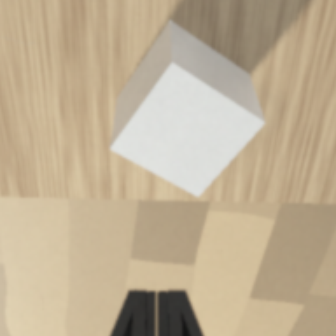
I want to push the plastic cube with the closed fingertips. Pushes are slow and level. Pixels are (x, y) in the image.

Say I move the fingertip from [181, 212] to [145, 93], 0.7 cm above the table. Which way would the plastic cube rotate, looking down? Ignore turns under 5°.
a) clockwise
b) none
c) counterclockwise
a
